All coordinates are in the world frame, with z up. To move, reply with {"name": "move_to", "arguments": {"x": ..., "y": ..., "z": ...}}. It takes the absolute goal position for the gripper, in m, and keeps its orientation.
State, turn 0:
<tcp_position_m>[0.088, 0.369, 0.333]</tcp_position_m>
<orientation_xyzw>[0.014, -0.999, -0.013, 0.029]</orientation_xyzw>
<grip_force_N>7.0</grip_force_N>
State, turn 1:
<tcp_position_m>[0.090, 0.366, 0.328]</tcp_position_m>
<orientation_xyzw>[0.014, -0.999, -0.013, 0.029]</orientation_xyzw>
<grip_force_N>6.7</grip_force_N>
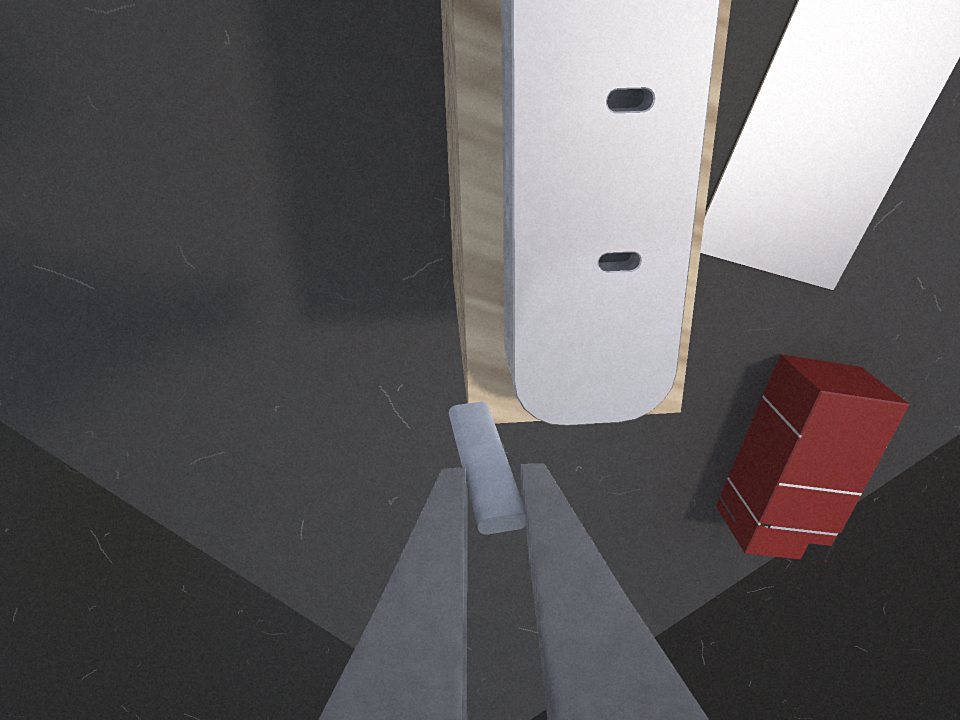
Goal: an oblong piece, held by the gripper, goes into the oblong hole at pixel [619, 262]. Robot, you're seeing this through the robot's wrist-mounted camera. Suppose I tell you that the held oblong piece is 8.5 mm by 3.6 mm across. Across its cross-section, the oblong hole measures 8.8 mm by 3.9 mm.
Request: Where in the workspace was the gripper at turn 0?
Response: [0.088, 0.369, 0.333]

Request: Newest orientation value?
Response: [0.014, -0.999, -0.013, 0.029]
